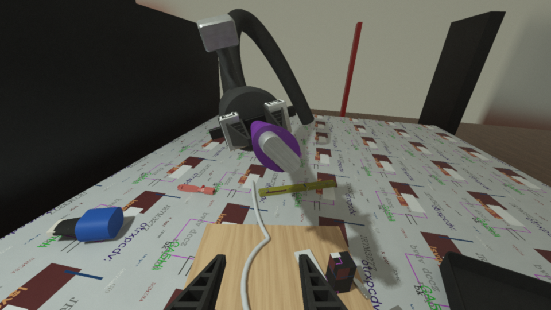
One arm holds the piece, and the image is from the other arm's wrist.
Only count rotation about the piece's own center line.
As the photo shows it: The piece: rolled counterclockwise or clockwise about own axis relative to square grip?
counterclockwise
